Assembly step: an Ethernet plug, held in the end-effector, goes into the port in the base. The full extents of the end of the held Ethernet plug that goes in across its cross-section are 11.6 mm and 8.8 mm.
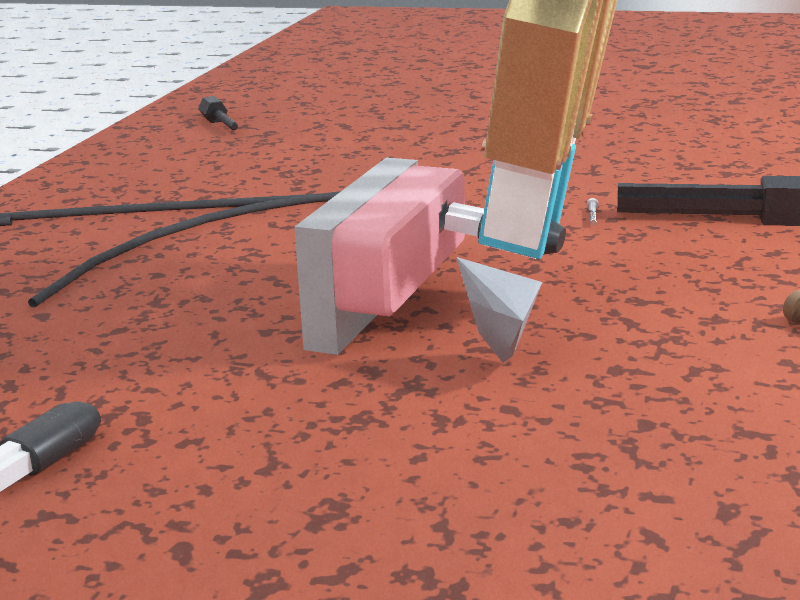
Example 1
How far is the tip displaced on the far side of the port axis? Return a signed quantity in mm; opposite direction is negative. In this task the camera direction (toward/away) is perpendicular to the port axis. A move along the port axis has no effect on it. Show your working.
Tip at [449, 217], port at [444, 217]
Gap along the axis ≈ 1.6 mm
Pushed straight in, it lands at [445, 216]
Its miss has a component of 0.8 px further from the camera
Scale that way ≈ 0.81 px/mm
Offset = 0.8 / 0.81 = 1.0 mm
=> 1.0
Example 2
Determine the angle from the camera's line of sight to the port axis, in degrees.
71°
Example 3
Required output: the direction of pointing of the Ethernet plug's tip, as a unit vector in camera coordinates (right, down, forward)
[-0.92, -0.21, 0.33]
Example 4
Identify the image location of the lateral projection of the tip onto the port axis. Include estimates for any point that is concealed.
[448, 218]
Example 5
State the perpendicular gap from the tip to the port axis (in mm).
1.1 mm
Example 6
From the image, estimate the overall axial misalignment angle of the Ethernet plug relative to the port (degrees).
6°
